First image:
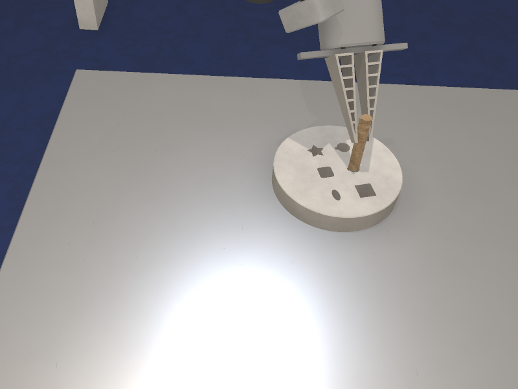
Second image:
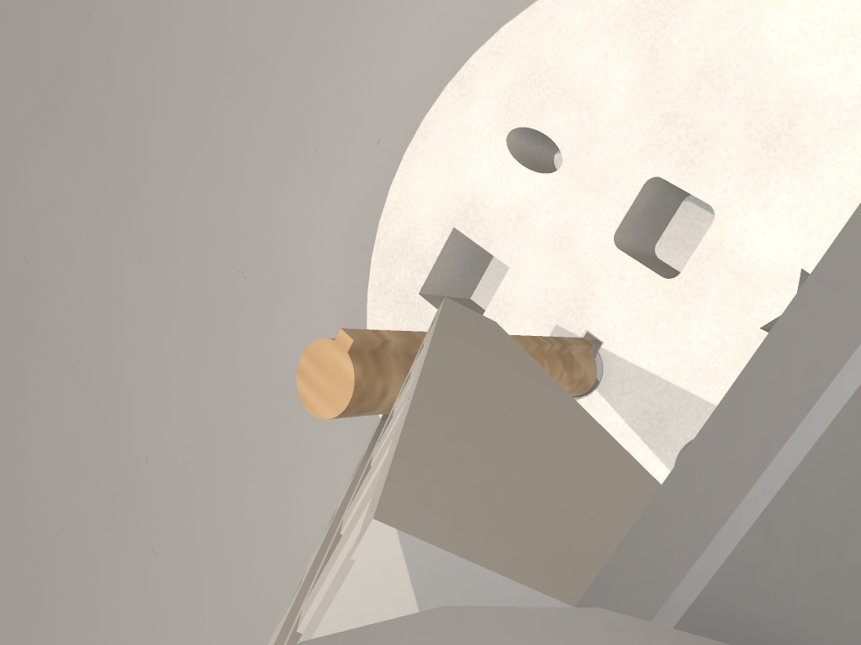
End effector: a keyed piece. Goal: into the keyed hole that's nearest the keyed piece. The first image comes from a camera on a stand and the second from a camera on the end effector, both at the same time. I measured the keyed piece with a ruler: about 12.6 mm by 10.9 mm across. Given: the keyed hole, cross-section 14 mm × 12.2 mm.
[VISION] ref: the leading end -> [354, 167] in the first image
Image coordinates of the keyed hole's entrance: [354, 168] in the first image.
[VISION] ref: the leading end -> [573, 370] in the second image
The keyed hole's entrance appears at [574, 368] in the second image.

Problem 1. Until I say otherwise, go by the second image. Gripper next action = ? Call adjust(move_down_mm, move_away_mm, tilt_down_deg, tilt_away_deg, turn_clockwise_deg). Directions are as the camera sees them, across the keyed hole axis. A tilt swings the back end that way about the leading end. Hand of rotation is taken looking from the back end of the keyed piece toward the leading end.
adjust(-0.4, -0.3, 0, 0, 0)
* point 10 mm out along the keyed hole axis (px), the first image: [355, 161]
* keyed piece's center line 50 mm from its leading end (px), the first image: [362, 134]
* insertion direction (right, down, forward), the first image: [-0.06, 0.68, 0.73]
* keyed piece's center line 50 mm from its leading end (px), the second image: [428, 375]
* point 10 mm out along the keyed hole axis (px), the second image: [551, 369]
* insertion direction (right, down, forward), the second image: [0.60, 0.03, 0.80]
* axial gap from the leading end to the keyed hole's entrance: 0.2 mm
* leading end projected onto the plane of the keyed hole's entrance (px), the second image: [573, 370]
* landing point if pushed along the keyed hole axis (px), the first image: [354, 168]
